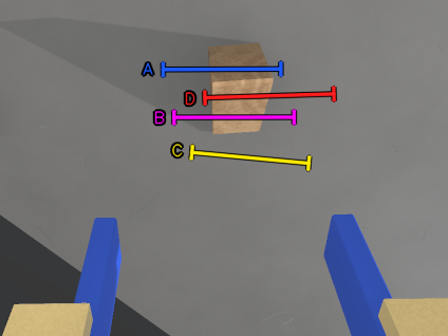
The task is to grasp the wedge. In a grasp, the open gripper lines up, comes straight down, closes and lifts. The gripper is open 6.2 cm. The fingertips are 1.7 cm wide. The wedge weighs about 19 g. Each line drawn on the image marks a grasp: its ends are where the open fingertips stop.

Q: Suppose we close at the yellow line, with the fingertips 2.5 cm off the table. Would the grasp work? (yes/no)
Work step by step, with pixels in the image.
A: Open fingertips: (191, 152) and (308, 163)
Way in: clear.
Between the pads: nothing. They close 1.4 cm short of it.
Answer: no
